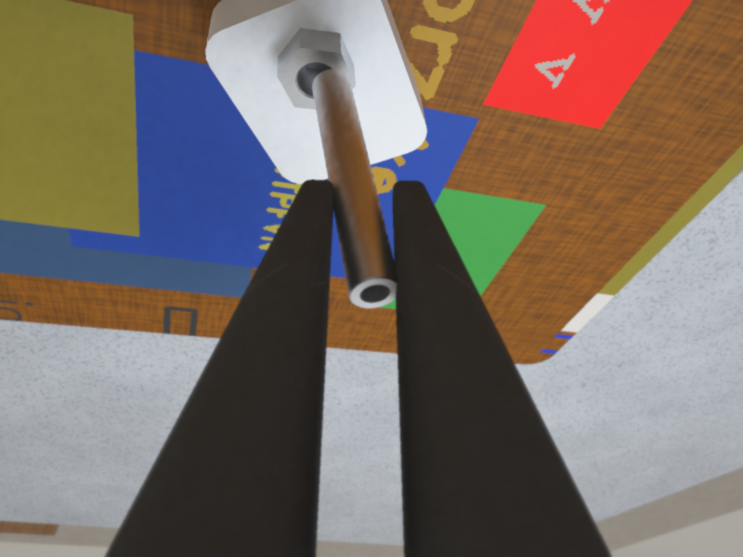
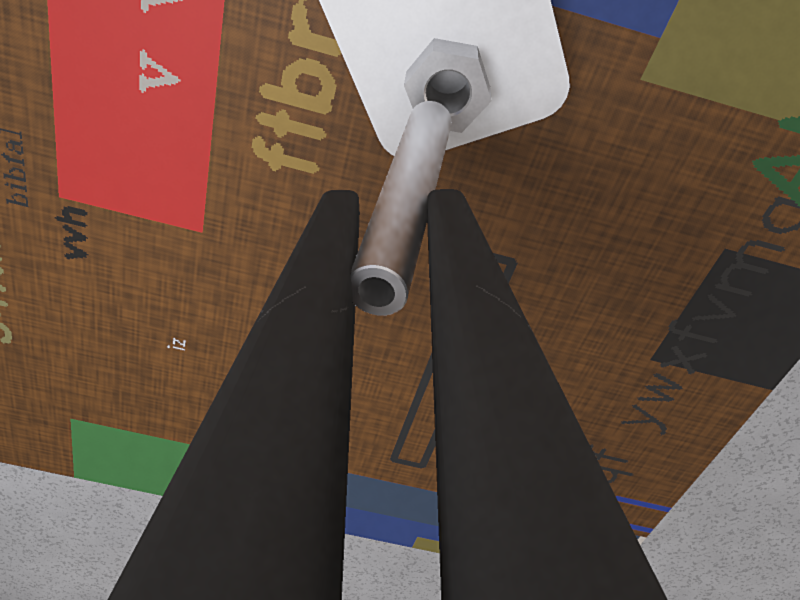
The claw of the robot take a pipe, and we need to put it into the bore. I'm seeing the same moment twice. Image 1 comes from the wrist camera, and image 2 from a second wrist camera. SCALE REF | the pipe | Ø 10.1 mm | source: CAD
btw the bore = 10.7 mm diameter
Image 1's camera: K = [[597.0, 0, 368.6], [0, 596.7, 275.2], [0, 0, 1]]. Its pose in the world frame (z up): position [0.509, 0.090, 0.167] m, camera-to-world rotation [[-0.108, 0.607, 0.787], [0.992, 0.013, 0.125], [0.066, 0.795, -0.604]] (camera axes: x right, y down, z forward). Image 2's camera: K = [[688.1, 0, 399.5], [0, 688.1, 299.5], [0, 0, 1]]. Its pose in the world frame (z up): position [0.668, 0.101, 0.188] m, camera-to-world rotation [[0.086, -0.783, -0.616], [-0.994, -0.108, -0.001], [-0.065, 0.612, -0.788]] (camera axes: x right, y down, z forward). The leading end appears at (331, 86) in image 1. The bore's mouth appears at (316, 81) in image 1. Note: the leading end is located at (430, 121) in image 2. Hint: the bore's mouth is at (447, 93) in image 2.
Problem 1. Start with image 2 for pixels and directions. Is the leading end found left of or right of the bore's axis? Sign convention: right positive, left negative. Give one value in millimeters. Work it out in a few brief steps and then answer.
Leading end at (430, 121), bore at (447, 93)
Gap along the axis ≈ 8.0 mm
Pushed straight in, it lands at (431, 108)
Its miss has a component of 15.6 px left
Scale that way ≈ 4.13 px/mm
Offset = 15.6 / 4.13 = 3.8 mm
=> -3.8
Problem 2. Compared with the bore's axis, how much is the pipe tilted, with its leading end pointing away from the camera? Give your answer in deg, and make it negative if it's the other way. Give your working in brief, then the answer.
If it were straight, the pipe would be seen about 23° from end-on
It's seen about 24° from end-on
Its back end leans 24 - 23 = 1° away from the camera, so its leading end points towards the camera
=> -1
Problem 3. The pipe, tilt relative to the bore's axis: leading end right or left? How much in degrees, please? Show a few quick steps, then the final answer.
Leading end at (430, 121)
50 mm back along its center line: (394, 235)
If it were straight, that would be at (421, 236)
The difference has a component of 27.3 px left
At about 5.6 px/mm, that's 27.3 / 5.6 = 4.9 mm
Its back end leans asin(4.9 / 50) = 6° that way, so its leading end points right
=> Right, 6 deg
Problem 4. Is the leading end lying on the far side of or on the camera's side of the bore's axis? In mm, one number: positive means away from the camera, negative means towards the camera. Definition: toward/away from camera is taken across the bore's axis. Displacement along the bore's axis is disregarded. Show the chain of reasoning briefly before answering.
Image 2: leading end at (430, 121), bore at (447, 93)
Image 1: leading end at (331, 86), bore at (316, 81)
Let g be the gap along the axis, d the offset away from image 2's camera, and s the offset to the right in image 2
s ≈ -3.8 mm
In image 2 it looks 6.4 mm out along the axis: 0.36 g + 0.93 d + 0.03 s = 6.4
In image 1 it looks 1.3 mm out along the axis: 0.57 g - 0.82 d + 0.01 s = 1.3
Solving: g = 8.0 mm, d = 3.9 mm
=> 3.9
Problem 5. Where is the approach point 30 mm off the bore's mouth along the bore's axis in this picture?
(446, 148)
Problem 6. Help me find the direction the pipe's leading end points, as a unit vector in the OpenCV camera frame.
[0.16, -0.61, 0.78]
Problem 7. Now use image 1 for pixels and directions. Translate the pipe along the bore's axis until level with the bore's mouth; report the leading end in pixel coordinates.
(330, 68)
